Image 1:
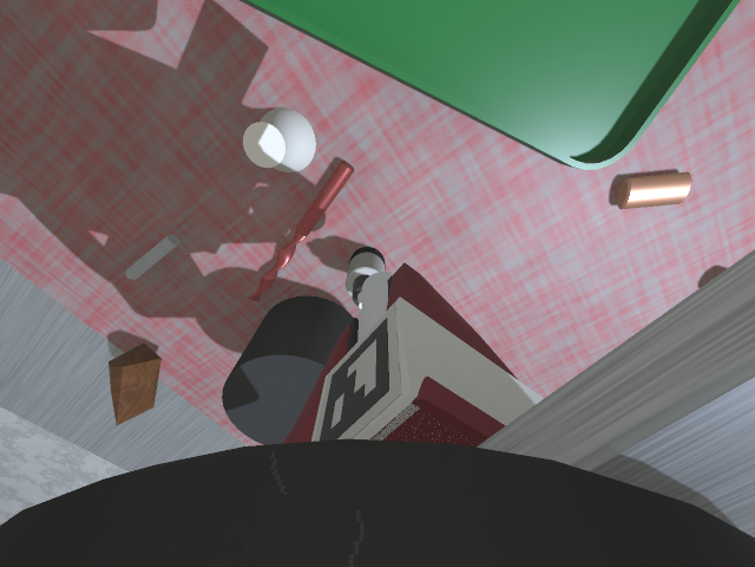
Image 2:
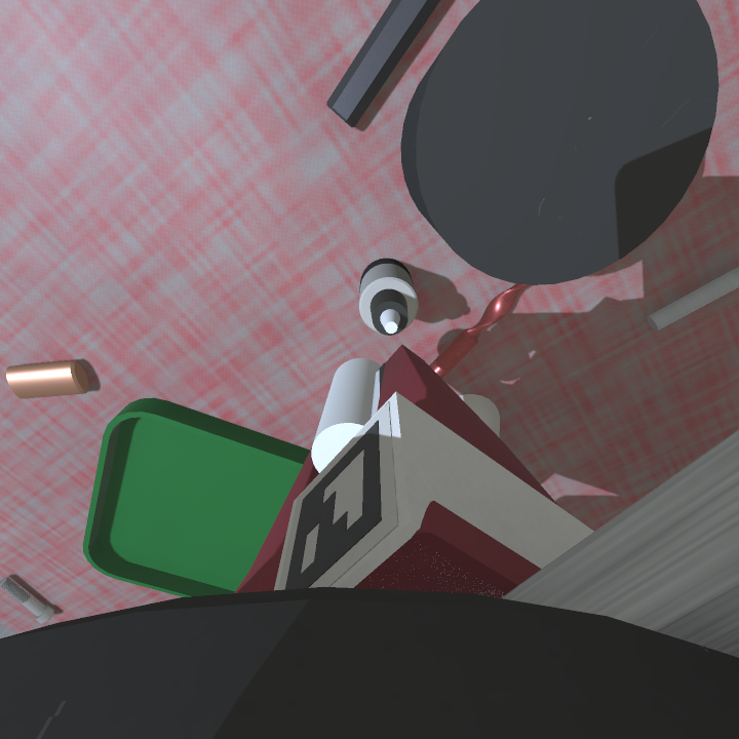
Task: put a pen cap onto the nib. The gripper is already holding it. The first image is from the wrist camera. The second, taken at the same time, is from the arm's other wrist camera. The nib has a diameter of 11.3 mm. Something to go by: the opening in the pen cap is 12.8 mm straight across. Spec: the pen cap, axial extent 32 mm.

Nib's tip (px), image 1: (363, 305)
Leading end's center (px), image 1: (382, 290)
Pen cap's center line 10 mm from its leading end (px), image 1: (384, 305)
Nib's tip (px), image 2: (391, 327)
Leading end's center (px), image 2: (361, 384)
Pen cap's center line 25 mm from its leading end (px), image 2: (353, 436)
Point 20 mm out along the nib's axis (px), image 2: (394, 358)
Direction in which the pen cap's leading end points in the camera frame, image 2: [0.07, -0.41, 0.91]
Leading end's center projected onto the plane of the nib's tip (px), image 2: (362, 368)
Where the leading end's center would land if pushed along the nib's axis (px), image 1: (382, 278)
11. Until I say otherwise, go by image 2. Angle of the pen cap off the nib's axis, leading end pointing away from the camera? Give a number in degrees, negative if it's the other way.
2
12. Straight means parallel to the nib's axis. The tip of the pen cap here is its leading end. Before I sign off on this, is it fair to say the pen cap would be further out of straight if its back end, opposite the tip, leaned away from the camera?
No
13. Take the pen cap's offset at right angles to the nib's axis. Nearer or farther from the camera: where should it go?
nearer
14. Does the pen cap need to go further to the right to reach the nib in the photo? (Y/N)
Y
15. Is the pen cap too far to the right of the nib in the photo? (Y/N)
N
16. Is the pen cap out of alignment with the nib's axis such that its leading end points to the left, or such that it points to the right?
Right
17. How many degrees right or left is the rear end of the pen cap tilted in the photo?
3° left.
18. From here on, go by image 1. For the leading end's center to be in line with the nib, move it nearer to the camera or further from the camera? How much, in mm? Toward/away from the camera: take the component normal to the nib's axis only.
Further, 12.7 mm
